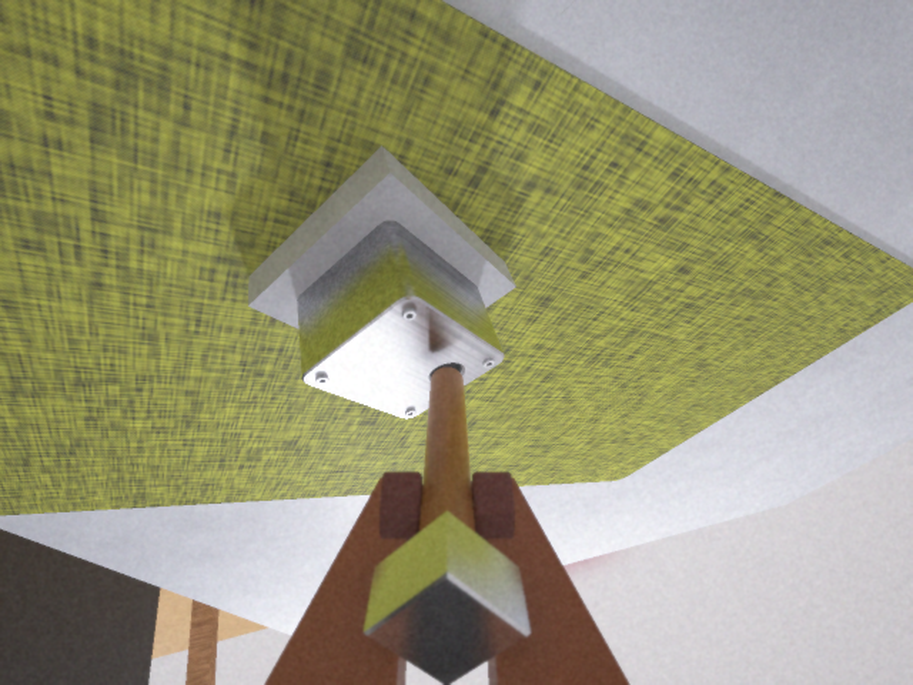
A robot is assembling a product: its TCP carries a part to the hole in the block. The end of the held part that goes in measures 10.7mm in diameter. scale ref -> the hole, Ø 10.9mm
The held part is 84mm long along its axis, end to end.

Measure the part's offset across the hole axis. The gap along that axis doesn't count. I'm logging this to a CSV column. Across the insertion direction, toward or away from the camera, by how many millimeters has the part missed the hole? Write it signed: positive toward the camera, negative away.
4.7

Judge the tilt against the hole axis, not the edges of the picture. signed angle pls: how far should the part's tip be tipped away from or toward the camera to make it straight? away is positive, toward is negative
-33°

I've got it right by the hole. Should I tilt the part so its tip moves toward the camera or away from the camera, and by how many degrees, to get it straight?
Tip toward the camera, 33°

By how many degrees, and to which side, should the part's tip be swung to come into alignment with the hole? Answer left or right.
7 degrees, left

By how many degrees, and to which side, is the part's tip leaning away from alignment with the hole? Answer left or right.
7 degrees, right

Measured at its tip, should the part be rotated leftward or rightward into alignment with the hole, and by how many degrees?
Leftward, 7°
